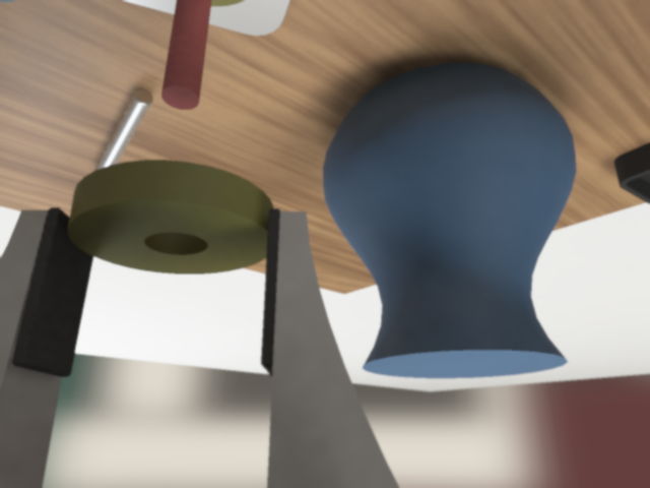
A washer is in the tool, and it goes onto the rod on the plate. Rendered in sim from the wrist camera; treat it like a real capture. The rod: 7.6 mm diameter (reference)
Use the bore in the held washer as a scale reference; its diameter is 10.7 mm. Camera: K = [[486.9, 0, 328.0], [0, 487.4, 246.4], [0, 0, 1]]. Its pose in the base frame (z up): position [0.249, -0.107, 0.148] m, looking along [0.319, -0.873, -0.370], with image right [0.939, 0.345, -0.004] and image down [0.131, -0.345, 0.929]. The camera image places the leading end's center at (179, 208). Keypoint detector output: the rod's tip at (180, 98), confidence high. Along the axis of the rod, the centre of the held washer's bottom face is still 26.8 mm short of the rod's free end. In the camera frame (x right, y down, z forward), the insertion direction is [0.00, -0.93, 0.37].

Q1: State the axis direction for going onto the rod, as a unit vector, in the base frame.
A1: [0.00, 0.00, -1.00]

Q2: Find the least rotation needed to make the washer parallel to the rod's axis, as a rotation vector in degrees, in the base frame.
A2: [1, -3, 0]

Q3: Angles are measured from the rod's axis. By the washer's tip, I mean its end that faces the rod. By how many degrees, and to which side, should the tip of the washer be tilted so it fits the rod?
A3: 3° to the right

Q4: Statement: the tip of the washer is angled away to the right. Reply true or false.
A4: false

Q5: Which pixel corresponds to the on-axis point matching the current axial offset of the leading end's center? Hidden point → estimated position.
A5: (163, 216)

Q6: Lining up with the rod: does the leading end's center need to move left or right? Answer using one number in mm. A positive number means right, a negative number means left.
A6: -3

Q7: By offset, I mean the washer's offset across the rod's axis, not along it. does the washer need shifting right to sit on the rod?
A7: no

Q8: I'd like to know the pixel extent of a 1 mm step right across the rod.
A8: 5.2

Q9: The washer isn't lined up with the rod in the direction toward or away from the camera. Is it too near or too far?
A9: Too near

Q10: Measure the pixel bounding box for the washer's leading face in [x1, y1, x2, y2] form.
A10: [74, 159, 273, 243]

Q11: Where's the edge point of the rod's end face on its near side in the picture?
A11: (181, 86)

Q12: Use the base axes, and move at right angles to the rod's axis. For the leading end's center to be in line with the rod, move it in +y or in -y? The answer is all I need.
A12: -y

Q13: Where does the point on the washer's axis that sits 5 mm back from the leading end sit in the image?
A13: (177, 234)

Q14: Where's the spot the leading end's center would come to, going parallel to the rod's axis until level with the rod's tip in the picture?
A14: (195, 87)

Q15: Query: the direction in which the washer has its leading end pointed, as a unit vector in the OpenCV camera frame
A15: [-0.04, -0.93, 0.36]

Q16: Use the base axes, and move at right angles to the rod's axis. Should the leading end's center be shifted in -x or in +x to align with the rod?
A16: -x

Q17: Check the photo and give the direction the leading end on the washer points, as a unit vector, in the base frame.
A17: [-0.05, -0.01, -1.00]
